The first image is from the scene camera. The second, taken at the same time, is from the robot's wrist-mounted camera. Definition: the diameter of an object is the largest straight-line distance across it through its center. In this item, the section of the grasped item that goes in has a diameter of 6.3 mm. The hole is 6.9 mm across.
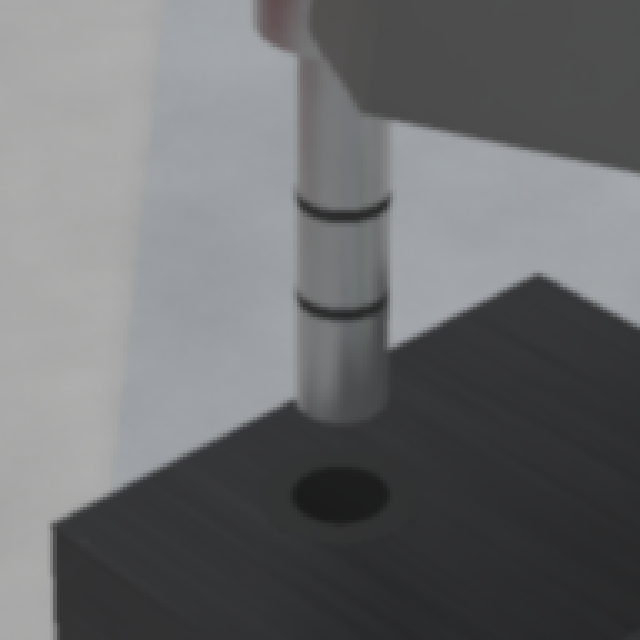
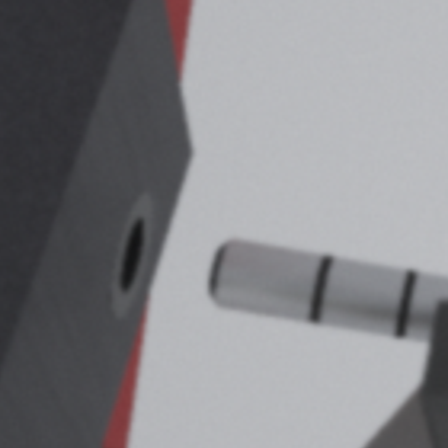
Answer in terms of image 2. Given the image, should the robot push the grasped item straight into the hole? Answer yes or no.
Yes. It's lined up and straight, so guide it straight in.
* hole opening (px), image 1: (340, 495)
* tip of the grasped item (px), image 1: (341, 408)
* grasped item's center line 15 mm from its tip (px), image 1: (343, 218)
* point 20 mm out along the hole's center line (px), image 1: (343, 246)
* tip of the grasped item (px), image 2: (214, 270)
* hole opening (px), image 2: (132, 255)
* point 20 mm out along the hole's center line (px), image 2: (361, 295)
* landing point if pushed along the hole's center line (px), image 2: (132, 256)
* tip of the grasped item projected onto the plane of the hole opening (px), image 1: (340, 494)
